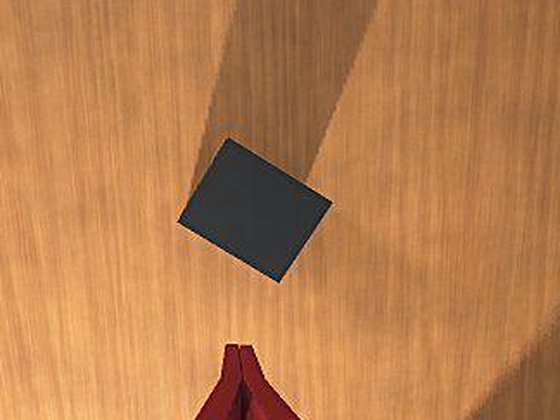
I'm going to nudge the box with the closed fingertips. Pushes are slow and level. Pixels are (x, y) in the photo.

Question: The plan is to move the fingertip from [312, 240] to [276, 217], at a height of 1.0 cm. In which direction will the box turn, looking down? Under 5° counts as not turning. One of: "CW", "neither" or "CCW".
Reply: neither
